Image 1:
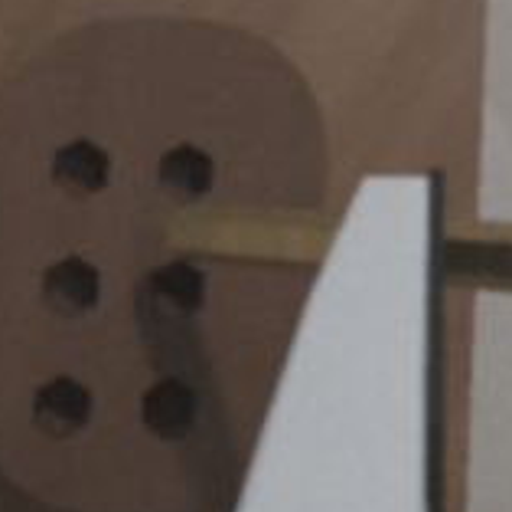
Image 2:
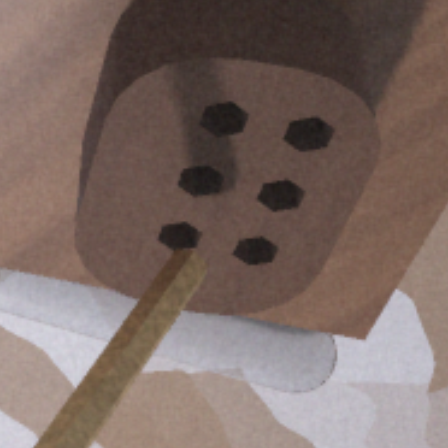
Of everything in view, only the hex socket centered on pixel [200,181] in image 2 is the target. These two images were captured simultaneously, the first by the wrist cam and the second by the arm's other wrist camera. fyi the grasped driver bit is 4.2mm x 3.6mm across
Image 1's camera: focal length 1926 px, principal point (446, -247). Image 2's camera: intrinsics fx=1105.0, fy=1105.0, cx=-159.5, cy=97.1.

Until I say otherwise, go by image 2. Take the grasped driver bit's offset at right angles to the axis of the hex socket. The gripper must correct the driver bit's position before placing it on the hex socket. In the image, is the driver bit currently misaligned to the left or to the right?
To the left
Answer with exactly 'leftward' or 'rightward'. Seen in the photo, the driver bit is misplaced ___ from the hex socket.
leftward
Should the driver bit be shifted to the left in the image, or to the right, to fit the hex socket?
It should be shifted to the right.
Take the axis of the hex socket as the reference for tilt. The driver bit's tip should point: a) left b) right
a
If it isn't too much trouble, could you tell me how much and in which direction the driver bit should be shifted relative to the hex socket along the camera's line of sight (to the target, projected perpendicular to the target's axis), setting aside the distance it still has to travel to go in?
4.7 mm toward the camera
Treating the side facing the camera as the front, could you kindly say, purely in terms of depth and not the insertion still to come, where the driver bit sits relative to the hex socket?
Behind it
